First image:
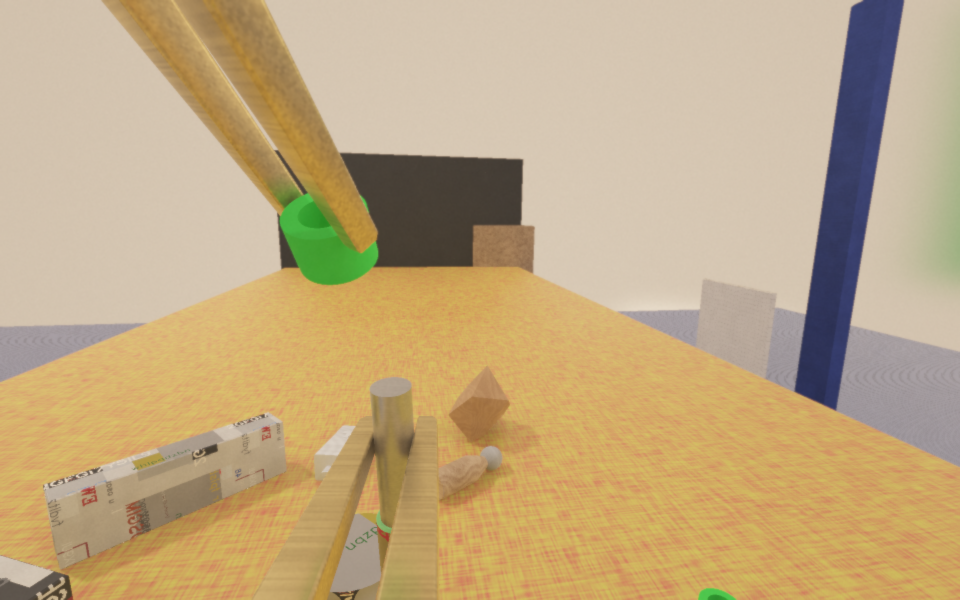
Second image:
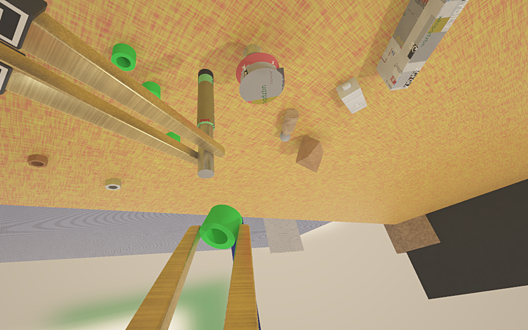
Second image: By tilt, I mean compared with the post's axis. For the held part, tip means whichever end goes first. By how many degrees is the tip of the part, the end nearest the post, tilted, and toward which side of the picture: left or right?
22° to the right

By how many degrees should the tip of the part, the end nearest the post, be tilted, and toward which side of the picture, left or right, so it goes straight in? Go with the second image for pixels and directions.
22° to the left

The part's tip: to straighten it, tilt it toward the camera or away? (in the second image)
Toward, by 21°.

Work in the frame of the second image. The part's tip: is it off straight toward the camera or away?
Away, by 21°.

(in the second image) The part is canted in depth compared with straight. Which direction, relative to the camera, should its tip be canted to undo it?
Toward the camera

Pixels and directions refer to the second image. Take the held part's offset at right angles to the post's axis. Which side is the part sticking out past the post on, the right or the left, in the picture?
right

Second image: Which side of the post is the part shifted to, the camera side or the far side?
The camera side, 5.3 mm.

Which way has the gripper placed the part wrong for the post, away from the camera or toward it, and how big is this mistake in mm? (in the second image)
Toward the camera, 5.3 mm.

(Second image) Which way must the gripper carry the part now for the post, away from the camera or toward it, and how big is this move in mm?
Away from the camera, 5.3 mm.
